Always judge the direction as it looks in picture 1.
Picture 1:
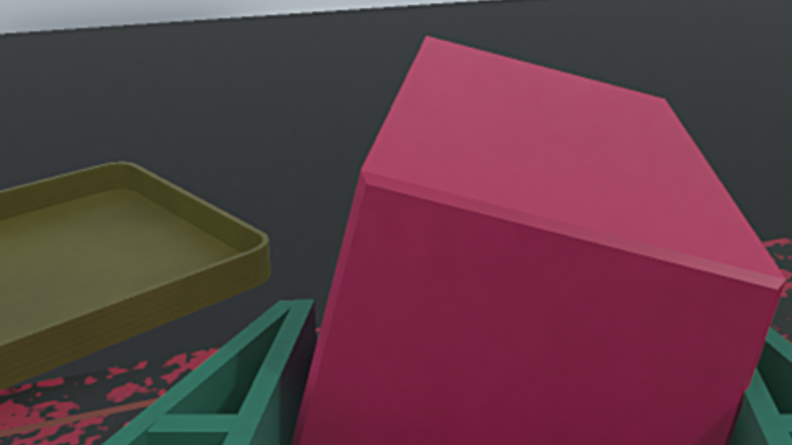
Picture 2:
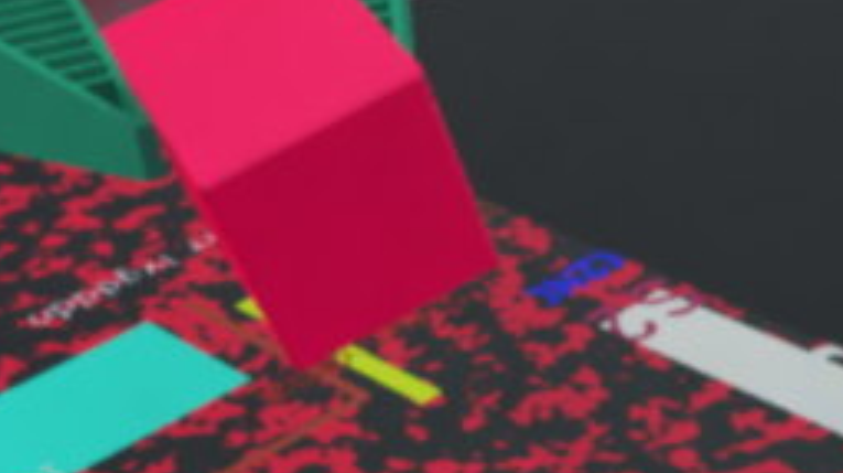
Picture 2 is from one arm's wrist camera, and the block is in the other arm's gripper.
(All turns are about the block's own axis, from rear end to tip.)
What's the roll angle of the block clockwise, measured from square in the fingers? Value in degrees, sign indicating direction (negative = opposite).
15
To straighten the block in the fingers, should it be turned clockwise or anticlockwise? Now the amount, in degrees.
Anticlockwise, 15°
